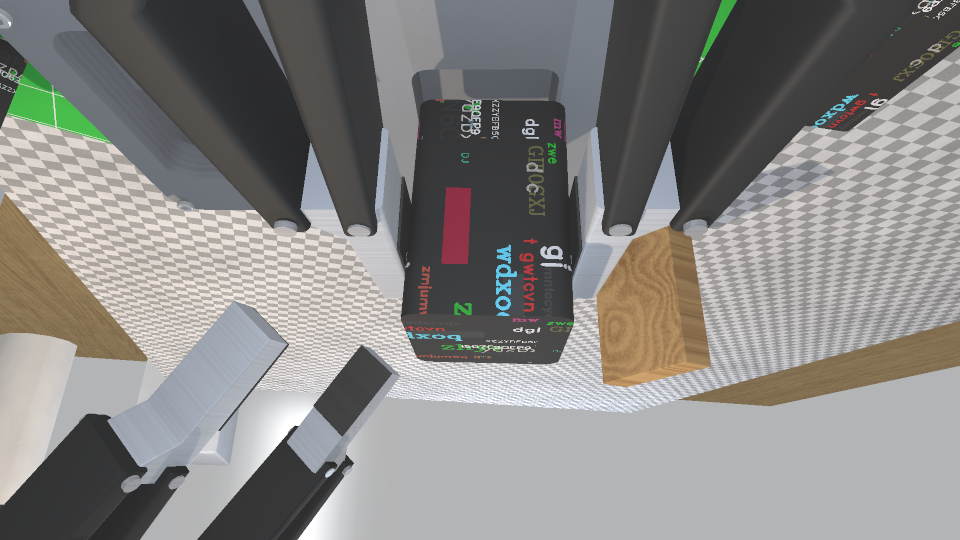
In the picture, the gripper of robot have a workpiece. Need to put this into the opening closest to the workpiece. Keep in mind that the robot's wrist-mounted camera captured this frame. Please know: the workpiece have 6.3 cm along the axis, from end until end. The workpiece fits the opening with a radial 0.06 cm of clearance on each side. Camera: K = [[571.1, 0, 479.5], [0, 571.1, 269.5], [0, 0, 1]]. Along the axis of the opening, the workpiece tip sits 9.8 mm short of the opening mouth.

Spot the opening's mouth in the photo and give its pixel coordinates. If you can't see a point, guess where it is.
[485, 117]

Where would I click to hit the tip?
[492, 145]

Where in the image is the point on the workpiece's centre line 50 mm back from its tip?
[488, 297]

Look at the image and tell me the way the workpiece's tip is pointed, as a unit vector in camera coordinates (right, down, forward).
[0.03, -0.91, 0.41]

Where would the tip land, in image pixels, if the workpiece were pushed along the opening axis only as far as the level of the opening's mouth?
[491, 119]

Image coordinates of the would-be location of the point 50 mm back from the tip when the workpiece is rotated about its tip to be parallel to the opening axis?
[492, 299]

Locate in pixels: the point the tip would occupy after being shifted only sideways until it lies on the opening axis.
[485, 143]

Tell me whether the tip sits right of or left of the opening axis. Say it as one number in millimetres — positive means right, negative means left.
2.0

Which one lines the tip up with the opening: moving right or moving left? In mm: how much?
left, 2.0 mm

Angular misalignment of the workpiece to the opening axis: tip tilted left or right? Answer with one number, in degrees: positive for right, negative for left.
1

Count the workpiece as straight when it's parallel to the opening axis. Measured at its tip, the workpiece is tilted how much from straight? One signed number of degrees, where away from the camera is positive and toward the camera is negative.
+2°

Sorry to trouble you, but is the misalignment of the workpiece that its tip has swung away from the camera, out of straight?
Yes
